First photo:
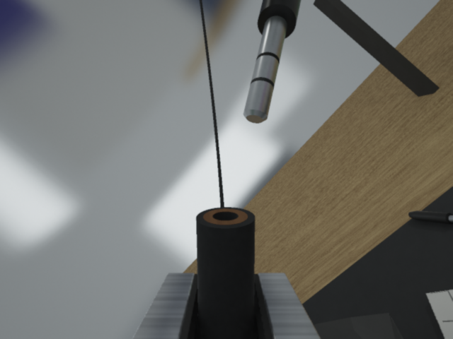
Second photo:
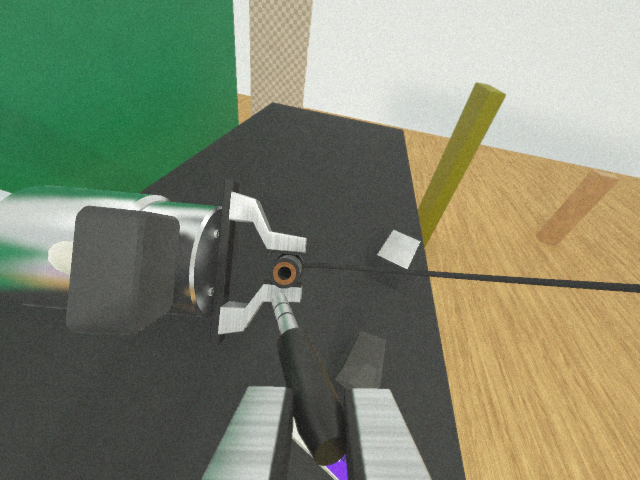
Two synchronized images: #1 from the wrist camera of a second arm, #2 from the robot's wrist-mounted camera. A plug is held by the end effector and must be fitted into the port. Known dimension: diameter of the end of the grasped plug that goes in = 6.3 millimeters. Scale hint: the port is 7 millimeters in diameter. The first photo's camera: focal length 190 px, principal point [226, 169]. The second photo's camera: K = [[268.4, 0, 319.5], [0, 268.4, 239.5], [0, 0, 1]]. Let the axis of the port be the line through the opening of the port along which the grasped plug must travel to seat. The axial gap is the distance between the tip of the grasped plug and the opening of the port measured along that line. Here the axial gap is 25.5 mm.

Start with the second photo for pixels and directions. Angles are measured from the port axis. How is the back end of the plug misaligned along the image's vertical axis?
Tilted down
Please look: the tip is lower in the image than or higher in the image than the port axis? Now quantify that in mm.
7.7 mm lower
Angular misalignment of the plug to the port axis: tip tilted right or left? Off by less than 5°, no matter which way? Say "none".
Left
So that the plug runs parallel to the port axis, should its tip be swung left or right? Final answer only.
Right
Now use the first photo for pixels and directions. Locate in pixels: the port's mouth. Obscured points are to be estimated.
[225, 216]
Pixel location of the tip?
[254, 119]
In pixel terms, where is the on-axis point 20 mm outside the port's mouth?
[224, 140]
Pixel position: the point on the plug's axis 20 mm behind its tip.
[269, 53]
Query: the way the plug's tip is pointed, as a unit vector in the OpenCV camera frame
[-0.23, 0.96, -0.18]
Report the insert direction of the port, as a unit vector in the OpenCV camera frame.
[0.01, 0.99, 0.11]
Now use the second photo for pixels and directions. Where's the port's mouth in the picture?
[284, 273]
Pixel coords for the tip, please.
[278, 298]
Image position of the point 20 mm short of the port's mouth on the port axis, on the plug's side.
[280, 278]
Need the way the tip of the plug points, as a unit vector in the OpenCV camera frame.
[-0.30, -0.26, 0.92]
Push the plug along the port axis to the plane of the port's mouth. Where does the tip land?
[284, 288]
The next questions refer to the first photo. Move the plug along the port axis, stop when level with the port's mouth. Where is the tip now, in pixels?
[253, 214]
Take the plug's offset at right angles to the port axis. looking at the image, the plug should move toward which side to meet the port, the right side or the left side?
the left side
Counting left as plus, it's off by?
-7.6 mm
